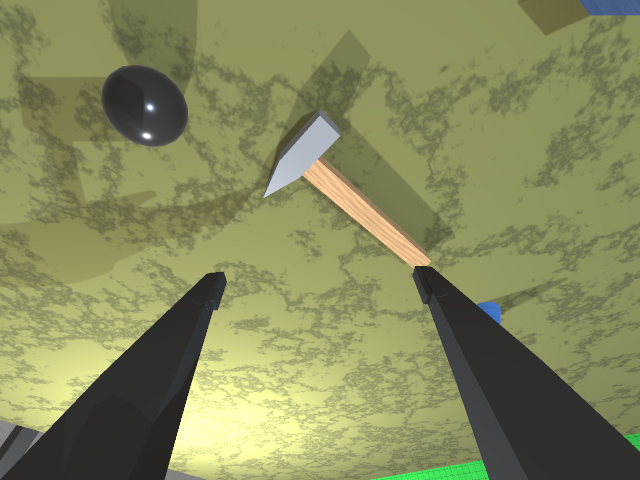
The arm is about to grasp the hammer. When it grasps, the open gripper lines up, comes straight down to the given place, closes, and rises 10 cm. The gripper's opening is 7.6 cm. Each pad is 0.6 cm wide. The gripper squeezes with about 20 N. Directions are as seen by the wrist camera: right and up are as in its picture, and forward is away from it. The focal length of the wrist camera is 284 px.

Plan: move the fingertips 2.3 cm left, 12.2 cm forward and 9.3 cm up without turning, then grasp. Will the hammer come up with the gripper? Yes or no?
Yes
